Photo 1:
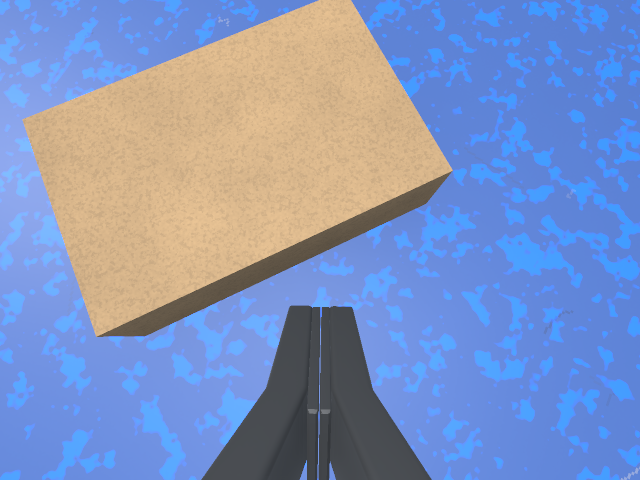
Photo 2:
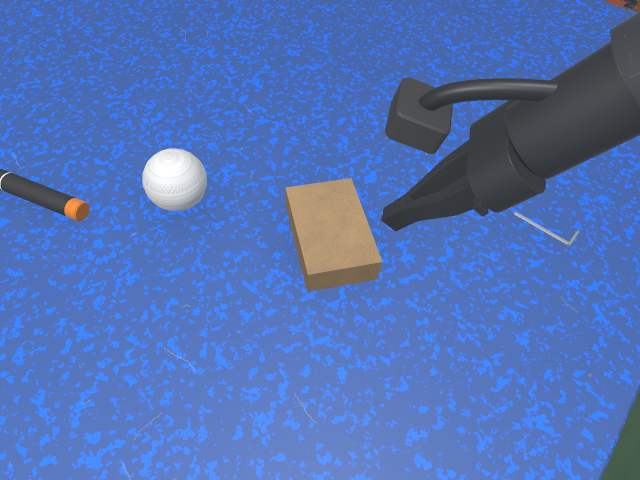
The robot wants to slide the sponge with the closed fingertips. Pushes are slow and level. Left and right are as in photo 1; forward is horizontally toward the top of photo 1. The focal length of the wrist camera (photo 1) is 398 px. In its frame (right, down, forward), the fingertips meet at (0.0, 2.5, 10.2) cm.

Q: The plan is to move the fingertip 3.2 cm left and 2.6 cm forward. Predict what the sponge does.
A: It slides, and turns clockwise by about 20° (seen from above).
